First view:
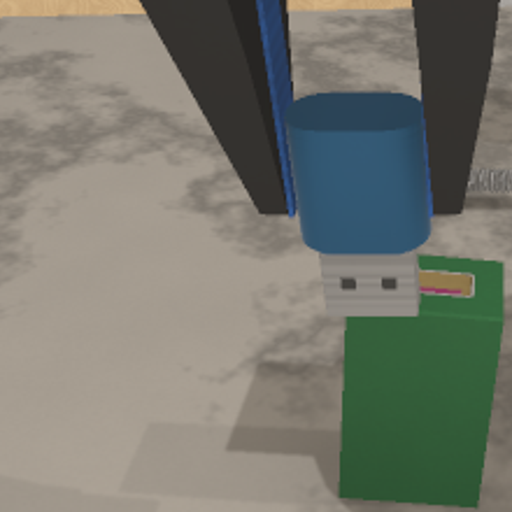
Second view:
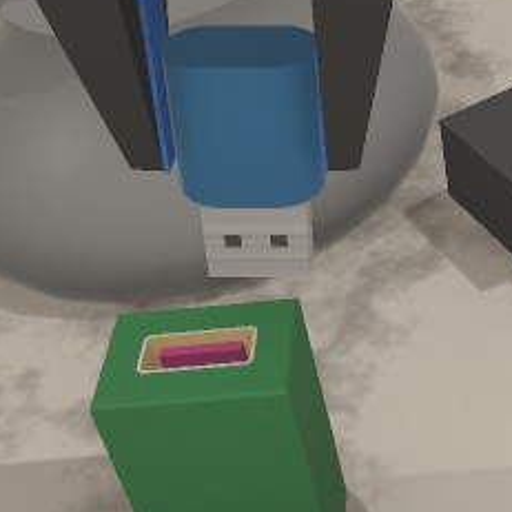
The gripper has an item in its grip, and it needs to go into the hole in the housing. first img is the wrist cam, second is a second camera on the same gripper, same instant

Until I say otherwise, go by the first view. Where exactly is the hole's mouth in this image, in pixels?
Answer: (428, 282)
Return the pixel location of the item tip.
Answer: (374, 306)
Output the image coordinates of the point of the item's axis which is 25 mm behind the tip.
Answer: (358, 146)
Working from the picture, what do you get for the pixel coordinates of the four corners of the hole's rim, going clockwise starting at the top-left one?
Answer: (387, 268), (472, 275), (471, 296), (384, 288)
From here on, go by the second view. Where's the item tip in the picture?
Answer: (262, 266)
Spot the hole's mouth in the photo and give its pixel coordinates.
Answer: (197, 349)
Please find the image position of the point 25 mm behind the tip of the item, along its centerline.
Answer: (244, 85)
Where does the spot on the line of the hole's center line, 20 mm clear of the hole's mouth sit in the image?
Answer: (152, 215)
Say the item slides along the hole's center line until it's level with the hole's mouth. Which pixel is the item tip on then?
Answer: (266, 281)
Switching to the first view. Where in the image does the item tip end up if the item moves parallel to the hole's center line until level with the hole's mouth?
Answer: (373, 321)
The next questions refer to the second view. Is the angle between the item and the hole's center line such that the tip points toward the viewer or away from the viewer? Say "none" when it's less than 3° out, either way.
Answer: none
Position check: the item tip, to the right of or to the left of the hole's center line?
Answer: right
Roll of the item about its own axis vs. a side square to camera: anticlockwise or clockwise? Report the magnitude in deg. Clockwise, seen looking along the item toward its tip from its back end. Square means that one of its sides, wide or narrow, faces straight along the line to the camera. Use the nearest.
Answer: clockwise, 11°
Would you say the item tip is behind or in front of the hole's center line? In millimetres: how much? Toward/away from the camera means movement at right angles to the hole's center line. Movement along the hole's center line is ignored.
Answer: behind, 7.3 mm
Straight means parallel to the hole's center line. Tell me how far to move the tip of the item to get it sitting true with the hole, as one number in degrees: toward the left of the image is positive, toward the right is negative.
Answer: -7°
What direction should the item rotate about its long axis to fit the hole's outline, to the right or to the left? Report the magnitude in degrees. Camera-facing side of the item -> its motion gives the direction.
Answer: 0°
